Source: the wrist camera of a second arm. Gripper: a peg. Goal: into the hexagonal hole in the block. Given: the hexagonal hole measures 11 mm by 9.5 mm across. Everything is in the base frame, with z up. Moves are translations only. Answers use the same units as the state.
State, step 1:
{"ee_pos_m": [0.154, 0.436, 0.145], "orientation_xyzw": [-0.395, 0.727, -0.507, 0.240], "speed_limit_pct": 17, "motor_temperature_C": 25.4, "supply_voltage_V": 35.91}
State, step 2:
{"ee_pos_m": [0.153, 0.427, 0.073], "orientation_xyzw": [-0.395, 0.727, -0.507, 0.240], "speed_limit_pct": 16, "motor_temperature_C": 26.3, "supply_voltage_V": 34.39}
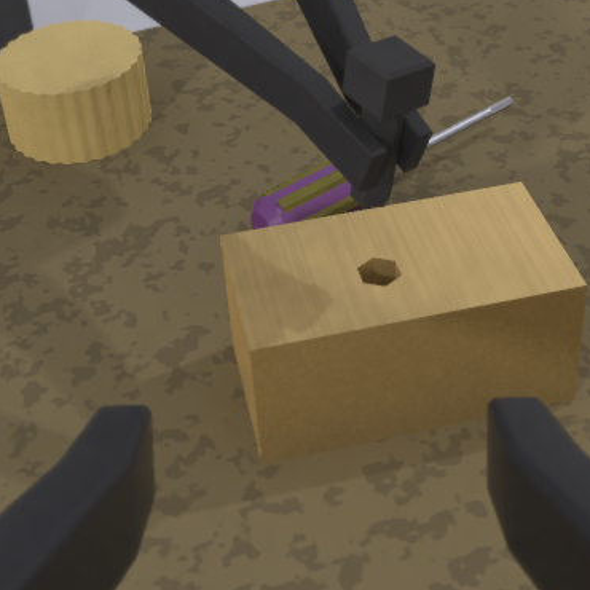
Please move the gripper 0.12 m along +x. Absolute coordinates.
[0.273, 0.427, 0.073]
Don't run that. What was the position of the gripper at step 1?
[0.154, 0.436, 0.145]
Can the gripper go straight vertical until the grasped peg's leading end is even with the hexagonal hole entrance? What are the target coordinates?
[0.153, 0.427, 0.051]
